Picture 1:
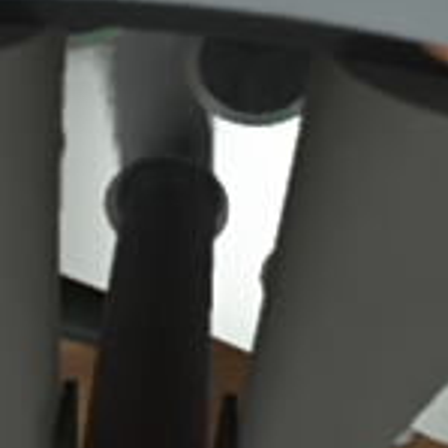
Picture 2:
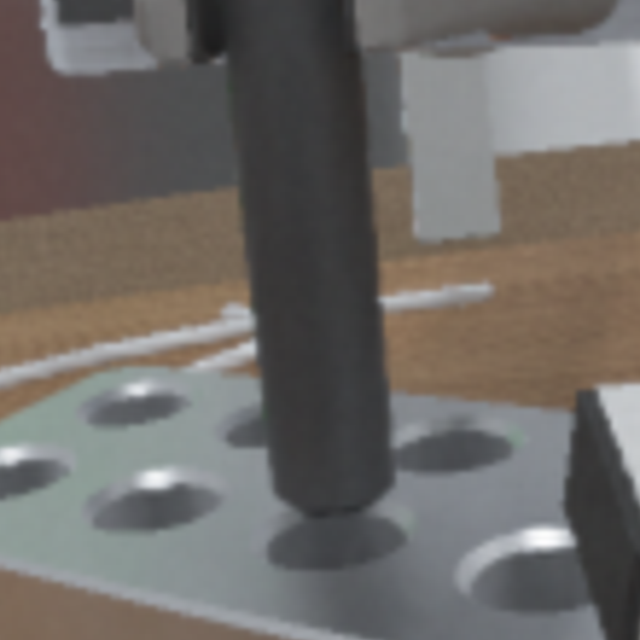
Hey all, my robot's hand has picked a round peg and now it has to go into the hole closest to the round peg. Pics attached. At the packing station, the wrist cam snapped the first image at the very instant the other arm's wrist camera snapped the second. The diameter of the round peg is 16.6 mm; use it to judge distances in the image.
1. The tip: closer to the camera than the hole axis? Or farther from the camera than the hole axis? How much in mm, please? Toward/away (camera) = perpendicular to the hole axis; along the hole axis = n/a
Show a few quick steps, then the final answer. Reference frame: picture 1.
Picture 1: tip at [168, 218], hole at [167, 207]
Picture 2: tip at [335, 495], hole at [333, 531]
Let g be the gap along the axis, d the offset away from picture 1's camera, and s the offset to the right in picture 1
s ≈ 0.6 mm
In picture 1 it looks 1.8 mm out along the axis: 0.54 g + 0.84 d = 1.8
In picture 2 it looks 4.8 mm out along the axis: 0.91 g - 0.4 d - 0.14 s = 4.8
Solving: g = 4.9 mm, d = -1.0 mm
Answer: 1.0 mm closer

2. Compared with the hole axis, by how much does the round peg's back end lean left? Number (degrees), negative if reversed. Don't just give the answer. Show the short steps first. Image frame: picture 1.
Tip at [168, 218]
50 mm back along its center line: [146, 427]
If it were straight, that would be at [133, 422]
The difference has a component of 14.0 px right
At about 7.41 px/mm, that's 14.0 / 7.41 = 1.9 mm
Its back end leans asin(1.9 / 50) = 2° that way, so its tip points left
Answer: -2
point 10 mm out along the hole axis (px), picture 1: [161, 238]
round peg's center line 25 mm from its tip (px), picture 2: [317, 316]
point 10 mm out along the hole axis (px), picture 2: [324, 463]
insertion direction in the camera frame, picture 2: [0.10, 0.93, 0.35]
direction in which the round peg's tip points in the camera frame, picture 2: [0.07, 0.93, 0.37]
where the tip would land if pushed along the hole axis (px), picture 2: [339, 528]
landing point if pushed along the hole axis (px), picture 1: [170, 203]
